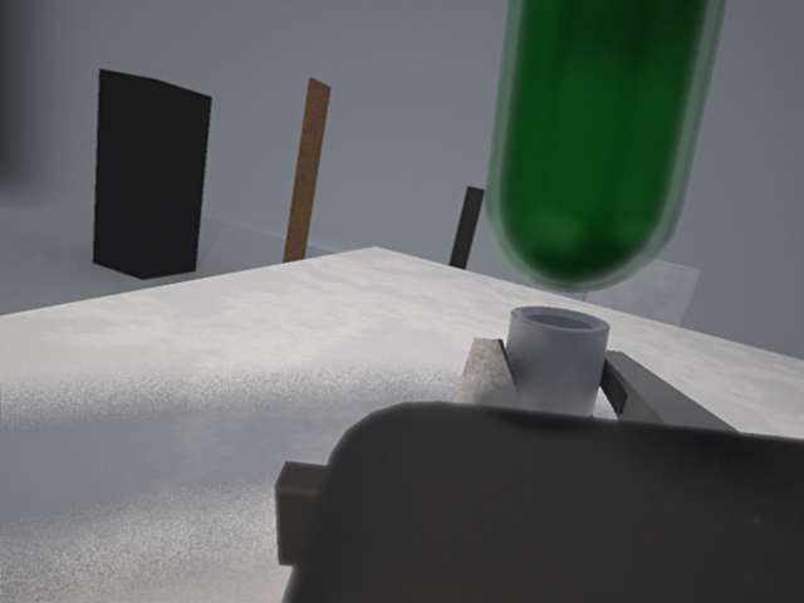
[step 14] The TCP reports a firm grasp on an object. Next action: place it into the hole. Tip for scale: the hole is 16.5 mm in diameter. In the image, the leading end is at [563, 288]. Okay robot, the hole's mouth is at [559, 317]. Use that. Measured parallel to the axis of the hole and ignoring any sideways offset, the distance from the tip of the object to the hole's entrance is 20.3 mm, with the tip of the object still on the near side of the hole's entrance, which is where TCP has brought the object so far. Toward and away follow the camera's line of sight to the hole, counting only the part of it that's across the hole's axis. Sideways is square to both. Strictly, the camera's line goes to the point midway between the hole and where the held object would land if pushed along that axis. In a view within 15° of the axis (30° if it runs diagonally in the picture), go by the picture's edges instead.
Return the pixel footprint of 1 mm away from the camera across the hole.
0.9
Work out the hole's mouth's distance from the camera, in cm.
12.2 cm
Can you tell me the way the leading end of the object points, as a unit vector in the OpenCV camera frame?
[-0.08, 0.97, 0.24]
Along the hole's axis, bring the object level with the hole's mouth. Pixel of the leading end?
[531, 488]
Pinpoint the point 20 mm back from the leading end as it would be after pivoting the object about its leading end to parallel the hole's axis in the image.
[604, 40]
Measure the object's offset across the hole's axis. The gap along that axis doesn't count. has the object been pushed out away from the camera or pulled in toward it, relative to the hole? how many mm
pulled in toward the camera, 75.5 mm
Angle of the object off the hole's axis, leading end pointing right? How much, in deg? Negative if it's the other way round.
0.0
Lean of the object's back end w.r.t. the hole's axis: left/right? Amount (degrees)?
0.0°
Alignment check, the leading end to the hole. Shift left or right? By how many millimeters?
right, 0.1 mm
